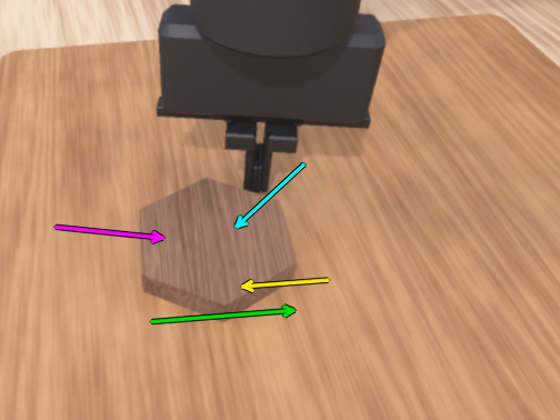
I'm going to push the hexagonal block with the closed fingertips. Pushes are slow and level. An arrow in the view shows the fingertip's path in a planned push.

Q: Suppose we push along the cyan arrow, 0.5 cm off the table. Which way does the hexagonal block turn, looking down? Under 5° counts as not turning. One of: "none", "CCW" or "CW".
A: none
